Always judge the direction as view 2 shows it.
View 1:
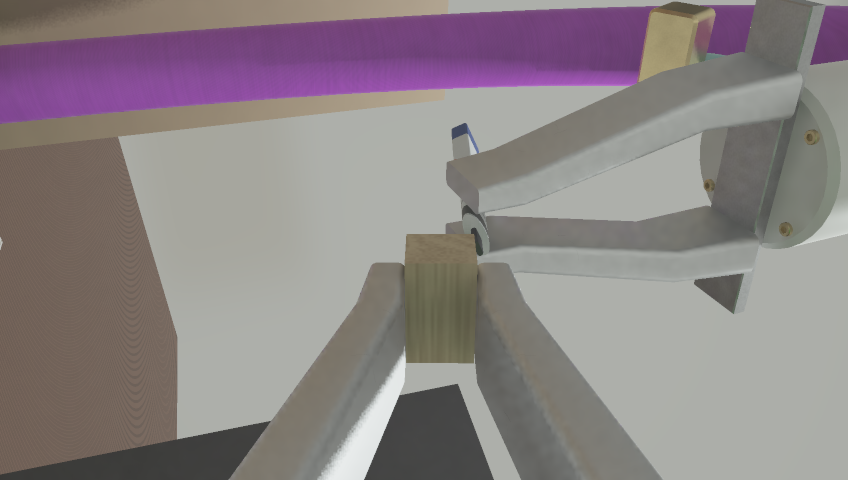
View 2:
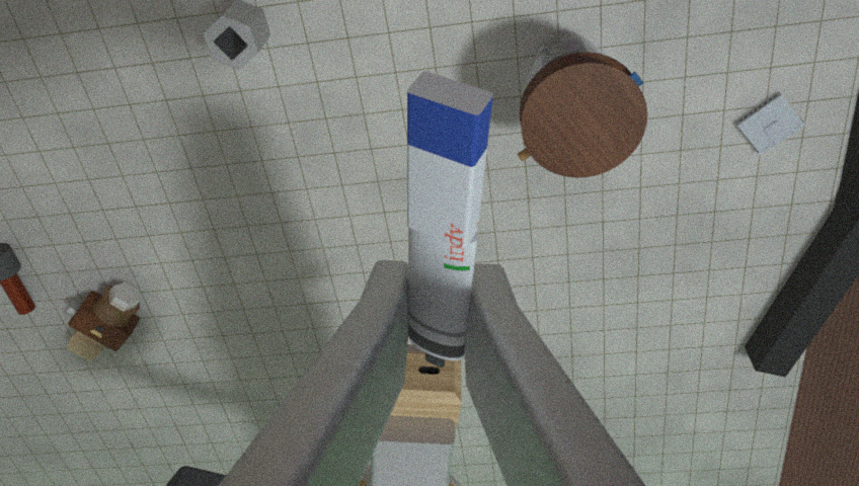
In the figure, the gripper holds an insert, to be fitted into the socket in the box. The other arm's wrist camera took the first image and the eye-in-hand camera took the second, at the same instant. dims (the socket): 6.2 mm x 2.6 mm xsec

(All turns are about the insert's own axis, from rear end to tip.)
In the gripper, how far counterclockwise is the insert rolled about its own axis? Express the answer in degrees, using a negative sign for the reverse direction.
-25

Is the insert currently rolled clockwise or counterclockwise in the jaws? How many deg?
Clockwise, 25°
